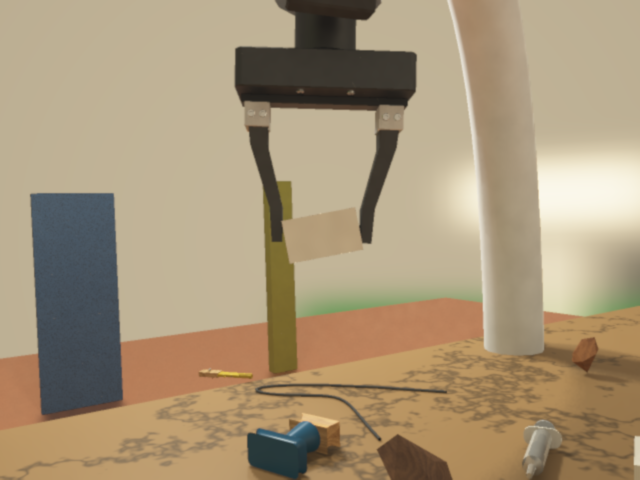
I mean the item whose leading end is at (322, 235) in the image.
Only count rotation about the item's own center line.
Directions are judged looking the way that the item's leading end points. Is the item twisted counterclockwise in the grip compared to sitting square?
no

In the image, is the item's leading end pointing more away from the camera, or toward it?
toward

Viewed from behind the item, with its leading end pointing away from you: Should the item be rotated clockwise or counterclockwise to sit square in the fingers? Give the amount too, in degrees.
counterclockwise, 12°

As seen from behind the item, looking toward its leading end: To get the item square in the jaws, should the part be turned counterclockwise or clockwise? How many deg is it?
counterclockwise, 12°

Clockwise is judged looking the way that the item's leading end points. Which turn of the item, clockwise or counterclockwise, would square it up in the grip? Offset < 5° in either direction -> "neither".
counterclockwise
